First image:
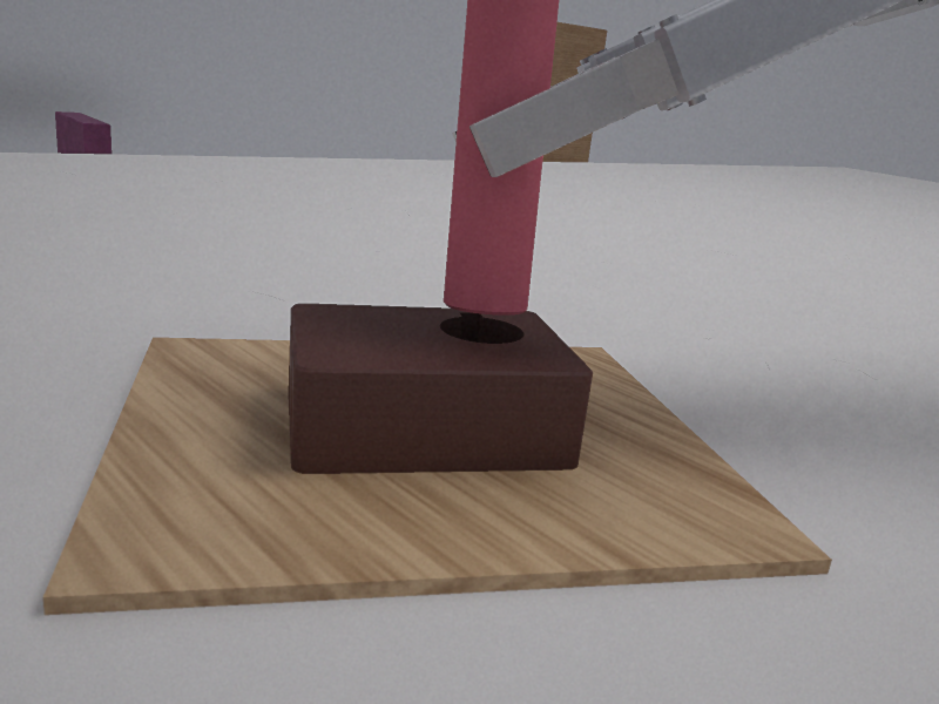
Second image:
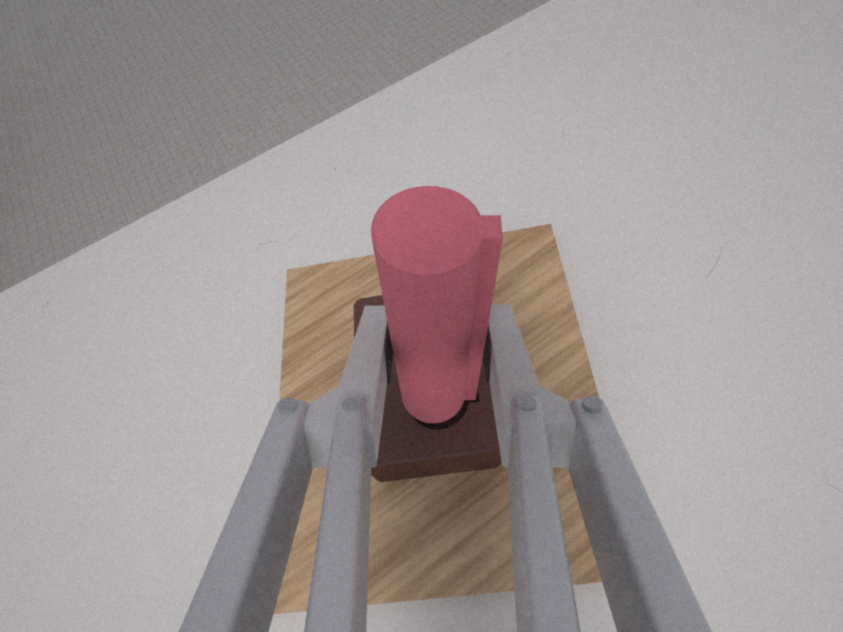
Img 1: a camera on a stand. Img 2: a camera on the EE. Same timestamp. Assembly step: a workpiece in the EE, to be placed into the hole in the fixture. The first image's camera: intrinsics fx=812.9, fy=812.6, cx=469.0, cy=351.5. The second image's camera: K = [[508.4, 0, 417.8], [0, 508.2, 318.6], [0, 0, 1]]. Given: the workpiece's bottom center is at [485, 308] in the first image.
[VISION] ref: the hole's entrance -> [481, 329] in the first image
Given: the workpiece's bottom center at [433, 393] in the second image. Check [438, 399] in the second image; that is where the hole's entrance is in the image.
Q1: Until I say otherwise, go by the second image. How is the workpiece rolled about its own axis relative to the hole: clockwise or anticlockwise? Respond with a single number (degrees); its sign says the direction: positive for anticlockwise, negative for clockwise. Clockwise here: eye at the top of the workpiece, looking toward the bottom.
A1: -5
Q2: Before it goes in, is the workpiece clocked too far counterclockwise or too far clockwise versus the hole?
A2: clockwise
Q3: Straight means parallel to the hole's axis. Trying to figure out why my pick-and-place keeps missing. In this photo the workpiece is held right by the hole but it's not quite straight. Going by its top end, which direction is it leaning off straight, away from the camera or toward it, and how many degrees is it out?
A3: Toward the camera, 3°
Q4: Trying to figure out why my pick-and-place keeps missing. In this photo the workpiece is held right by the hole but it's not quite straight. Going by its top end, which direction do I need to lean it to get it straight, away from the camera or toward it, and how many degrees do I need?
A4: Away from the camera, 3°
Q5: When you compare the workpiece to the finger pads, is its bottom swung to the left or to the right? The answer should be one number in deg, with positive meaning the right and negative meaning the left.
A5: 0
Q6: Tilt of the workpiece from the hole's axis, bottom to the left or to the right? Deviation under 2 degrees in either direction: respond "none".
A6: Left
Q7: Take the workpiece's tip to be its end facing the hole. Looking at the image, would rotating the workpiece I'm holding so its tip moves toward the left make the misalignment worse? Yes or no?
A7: Yes
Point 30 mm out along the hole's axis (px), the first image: [492, 230]
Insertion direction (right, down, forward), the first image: [-0.10, 0.94, 0.33]
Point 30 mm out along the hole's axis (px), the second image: [426, 370]
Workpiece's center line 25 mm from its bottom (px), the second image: [432, 368]
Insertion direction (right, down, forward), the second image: [0.17, 0.48, 0.86]
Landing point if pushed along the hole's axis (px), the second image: [435, 399]
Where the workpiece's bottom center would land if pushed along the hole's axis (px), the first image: [482, 330]
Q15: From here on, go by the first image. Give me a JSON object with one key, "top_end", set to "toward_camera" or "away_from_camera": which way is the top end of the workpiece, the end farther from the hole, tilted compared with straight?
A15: {"top_end": "away_from_camera"}
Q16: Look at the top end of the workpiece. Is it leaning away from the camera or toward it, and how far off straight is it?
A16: Away from the camera, 7 degrees
